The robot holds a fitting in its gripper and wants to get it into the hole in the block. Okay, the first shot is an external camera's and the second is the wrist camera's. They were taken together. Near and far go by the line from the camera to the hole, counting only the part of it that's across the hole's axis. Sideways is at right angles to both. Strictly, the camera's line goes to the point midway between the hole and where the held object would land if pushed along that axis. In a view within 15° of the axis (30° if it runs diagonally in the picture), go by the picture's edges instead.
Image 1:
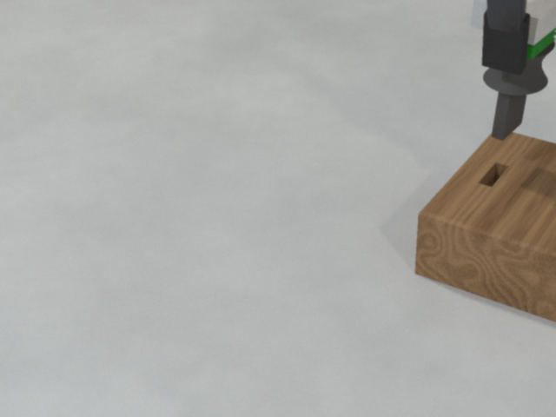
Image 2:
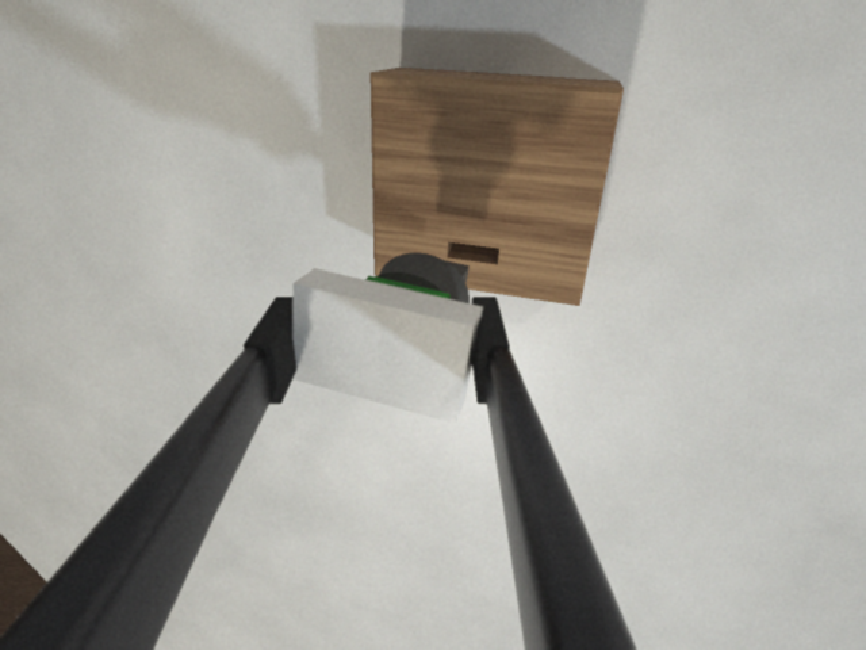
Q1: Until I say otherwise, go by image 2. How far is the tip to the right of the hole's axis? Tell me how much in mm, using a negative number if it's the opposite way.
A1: -6.4
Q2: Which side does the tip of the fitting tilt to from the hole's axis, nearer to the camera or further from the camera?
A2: further
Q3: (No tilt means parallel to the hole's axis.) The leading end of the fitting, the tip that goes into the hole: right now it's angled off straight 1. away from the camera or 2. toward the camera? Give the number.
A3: 1
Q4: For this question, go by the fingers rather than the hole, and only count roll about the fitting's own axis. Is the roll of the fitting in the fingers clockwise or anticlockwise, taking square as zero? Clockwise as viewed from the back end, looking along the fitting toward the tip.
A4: clockwise
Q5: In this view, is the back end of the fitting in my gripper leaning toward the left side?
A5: Yes
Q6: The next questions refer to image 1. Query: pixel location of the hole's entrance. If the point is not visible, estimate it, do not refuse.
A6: [493, 174]
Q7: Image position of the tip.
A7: [506, 130]
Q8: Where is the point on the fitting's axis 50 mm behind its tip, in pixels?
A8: [526, 16]
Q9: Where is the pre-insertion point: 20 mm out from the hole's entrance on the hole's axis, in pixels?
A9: [498, 132]
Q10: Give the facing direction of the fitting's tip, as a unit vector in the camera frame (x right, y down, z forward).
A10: [-0.02, 0.81, 0.58]
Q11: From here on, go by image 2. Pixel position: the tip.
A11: [442, 266]
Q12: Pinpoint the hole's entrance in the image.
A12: [472, 253]
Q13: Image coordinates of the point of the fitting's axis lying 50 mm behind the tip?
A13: [391, 334]
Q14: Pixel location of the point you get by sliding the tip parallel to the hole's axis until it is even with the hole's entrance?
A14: [454, 247]
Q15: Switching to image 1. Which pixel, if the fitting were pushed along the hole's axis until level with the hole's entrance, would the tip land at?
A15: [502, 167]
